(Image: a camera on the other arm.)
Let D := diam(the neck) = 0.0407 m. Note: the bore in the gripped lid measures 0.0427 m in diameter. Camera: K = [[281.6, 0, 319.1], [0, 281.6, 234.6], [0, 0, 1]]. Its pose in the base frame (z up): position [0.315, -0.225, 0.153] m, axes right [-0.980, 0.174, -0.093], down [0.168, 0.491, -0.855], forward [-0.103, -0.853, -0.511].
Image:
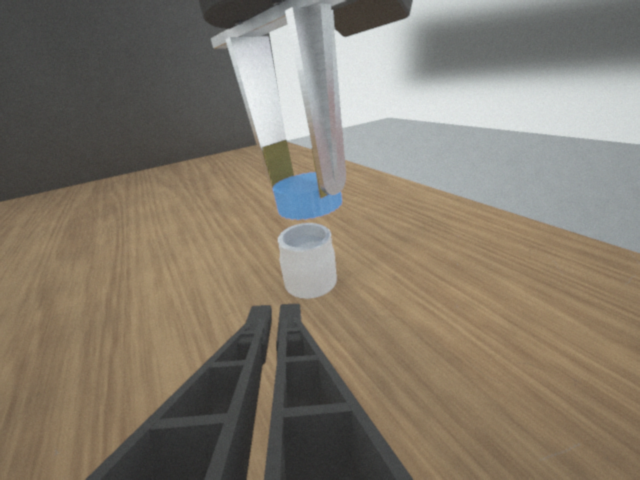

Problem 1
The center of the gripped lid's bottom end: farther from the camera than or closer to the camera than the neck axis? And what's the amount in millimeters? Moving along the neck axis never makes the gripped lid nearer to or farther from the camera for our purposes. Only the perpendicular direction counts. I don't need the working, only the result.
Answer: 0.1 mm farther
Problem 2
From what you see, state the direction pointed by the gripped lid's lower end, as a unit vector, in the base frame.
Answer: [-0.05, 0.07, -1.00]
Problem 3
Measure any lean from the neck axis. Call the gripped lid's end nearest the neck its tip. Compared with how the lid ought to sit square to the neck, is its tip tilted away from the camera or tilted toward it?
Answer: Toward it
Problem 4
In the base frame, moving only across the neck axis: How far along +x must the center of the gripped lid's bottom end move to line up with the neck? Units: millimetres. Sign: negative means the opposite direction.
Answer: 7.2
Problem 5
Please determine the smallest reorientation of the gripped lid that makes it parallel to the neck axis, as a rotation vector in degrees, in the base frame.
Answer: [-4, -3, 0]
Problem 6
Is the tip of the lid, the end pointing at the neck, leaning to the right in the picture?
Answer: Yes
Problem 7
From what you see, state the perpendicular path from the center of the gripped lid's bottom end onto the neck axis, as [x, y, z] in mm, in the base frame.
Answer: [7.2, -0.4, 0.0]
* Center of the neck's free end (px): [304, 235]
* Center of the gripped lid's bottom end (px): [310, 205]
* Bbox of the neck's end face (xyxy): [278, 223, 329, 249]
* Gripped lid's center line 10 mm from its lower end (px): [307, 192]
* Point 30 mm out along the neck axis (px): [299, 199]
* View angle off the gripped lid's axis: 68.9 degrees
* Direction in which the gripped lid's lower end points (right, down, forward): [0.16, 0.87, 0.46]
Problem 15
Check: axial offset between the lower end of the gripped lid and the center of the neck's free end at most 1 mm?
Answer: No
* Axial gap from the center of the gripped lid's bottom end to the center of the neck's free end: 24.1 mm
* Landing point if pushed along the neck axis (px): [313, 234]
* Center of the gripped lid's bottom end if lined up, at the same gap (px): [300, 206]
